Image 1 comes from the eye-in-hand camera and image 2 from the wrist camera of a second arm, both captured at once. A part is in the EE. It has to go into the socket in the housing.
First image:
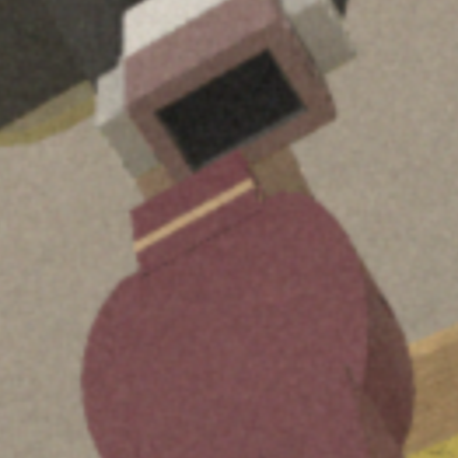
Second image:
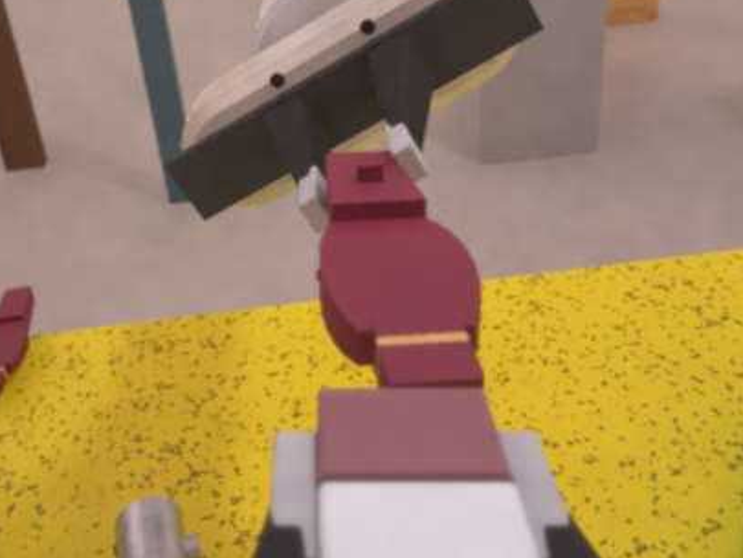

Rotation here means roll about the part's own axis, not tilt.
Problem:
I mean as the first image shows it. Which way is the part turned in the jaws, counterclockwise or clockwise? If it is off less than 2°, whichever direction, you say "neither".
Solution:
Counterclockwise
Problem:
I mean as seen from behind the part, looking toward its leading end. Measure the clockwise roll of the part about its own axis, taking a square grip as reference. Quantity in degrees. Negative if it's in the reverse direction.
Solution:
-30
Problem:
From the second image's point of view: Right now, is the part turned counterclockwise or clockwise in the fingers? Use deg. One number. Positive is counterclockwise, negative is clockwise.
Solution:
-30
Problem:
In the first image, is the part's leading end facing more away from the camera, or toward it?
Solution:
Away
